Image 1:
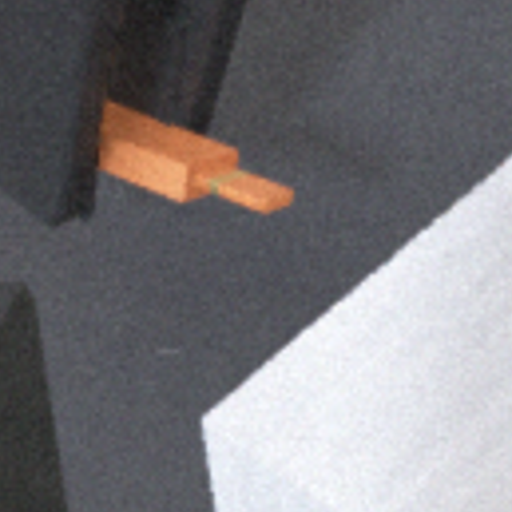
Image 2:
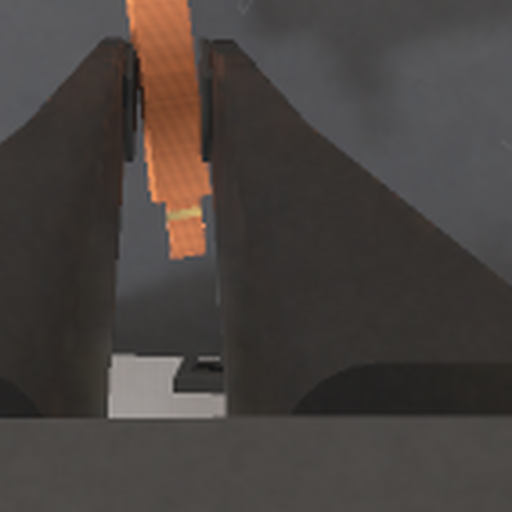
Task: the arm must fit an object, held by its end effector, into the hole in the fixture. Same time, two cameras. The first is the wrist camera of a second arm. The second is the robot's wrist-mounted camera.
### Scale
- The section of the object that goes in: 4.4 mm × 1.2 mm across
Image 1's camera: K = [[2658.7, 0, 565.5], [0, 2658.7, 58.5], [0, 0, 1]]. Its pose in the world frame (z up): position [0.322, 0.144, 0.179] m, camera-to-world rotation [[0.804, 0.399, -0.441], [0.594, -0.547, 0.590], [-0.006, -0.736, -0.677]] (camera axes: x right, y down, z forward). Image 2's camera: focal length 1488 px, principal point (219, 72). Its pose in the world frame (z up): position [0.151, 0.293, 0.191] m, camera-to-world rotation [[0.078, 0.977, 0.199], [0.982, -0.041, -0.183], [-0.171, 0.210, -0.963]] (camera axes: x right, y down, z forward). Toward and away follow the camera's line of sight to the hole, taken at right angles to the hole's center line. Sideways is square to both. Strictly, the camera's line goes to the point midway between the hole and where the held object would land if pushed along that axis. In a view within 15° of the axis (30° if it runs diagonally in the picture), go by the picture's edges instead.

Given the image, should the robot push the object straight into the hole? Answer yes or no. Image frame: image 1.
No. Swing the object's rear end 9 degrees toward the top of the picture, pivoting on its tip. Roll it 26 degrees clockwise, as seen from its rear end. Shift the object 3.1 mm away from the viewer. Then push it straight in.
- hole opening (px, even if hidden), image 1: (436, 298)
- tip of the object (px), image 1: (278, 202)
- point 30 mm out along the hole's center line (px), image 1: (178, 137)
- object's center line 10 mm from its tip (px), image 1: (186, 166)
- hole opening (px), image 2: (210, 367)
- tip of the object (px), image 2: (188, 255)
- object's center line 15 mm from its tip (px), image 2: (173, 135)
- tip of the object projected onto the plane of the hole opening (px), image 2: (192, 375)
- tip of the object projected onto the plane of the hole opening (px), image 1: (419, 290)
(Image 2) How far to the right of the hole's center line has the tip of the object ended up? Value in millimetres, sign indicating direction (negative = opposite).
-2.4
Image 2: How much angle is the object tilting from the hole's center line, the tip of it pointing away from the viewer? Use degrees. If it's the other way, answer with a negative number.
-8
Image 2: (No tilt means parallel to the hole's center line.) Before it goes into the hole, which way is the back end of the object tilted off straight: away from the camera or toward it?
The back end is tilted 8° away from the camera.
